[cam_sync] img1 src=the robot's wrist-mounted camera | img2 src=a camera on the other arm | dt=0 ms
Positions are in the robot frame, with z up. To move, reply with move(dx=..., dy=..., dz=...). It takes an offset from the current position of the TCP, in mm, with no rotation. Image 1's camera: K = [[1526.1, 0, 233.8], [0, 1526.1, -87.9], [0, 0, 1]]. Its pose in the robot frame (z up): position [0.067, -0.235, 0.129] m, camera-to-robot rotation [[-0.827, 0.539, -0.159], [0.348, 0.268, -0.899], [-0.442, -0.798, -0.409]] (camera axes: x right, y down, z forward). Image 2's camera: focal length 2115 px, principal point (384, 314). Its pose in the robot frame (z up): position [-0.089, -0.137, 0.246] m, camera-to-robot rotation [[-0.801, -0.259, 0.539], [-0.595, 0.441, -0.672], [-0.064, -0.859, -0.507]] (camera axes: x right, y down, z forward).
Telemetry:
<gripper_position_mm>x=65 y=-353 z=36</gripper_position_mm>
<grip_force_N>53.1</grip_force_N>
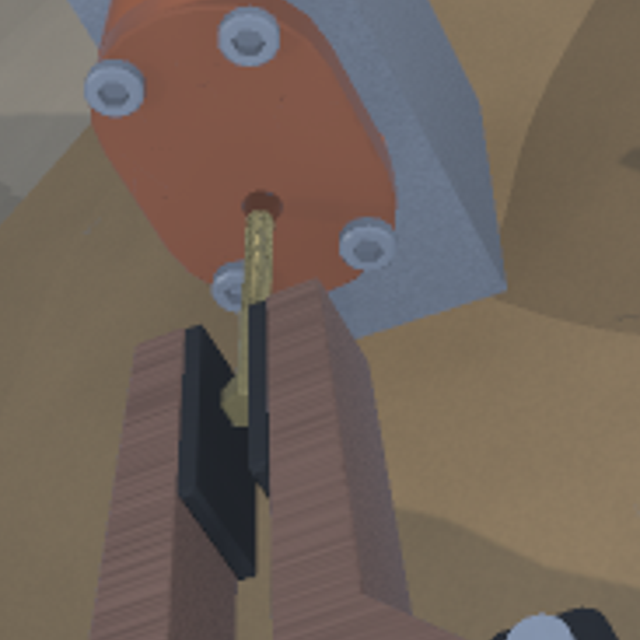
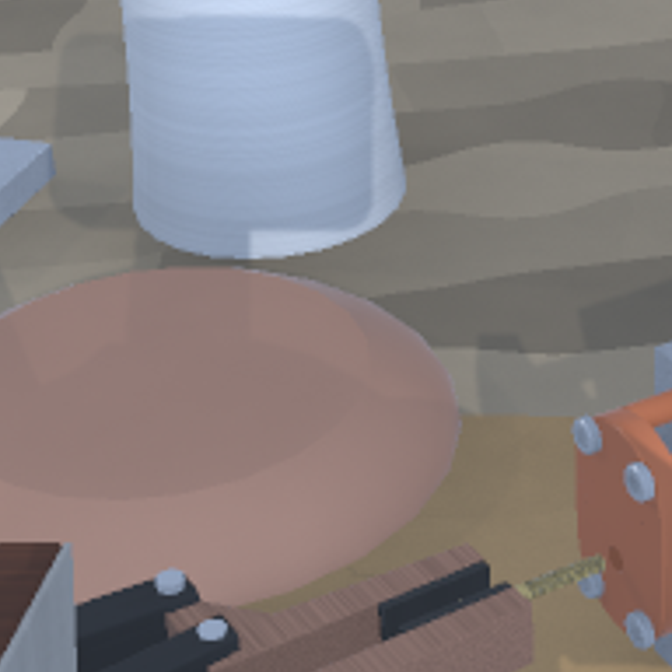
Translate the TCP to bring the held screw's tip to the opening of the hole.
move(dx=-1, dy=-2, dz=0)
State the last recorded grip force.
53.1 N
